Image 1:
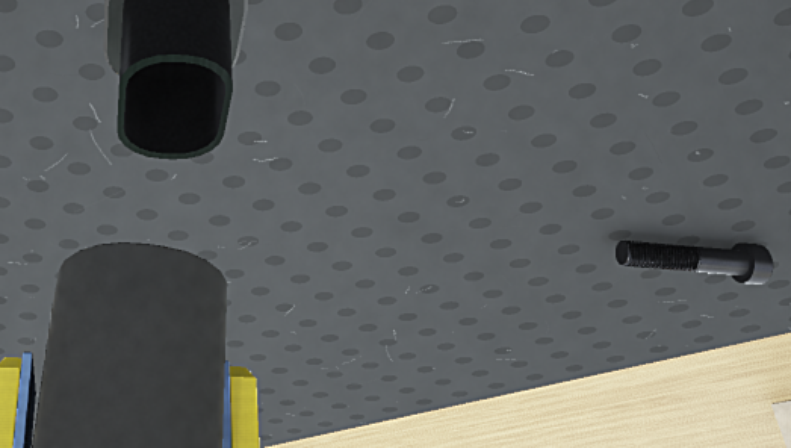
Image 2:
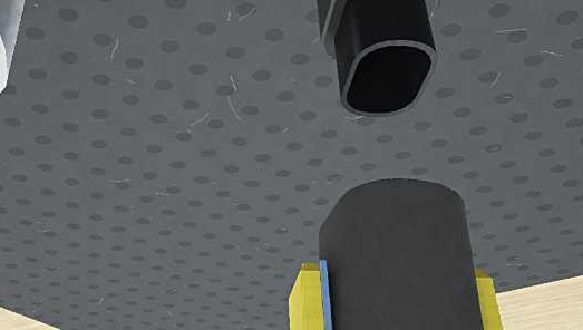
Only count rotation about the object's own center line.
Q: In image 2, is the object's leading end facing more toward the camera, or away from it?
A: away

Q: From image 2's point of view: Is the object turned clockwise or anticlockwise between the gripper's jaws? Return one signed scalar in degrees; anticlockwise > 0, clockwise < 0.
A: -6

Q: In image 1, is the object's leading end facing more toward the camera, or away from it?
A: away

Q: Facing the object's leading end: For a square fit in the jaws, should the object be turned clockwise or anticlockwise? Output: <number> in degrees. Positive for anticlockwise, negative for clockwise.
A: -6

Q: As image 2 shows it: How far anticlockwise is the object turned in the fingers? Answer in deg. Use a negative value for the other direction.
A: -6

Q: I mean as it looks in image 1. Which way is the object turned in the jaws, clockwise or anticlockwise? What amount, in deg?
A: clockwise, 6°
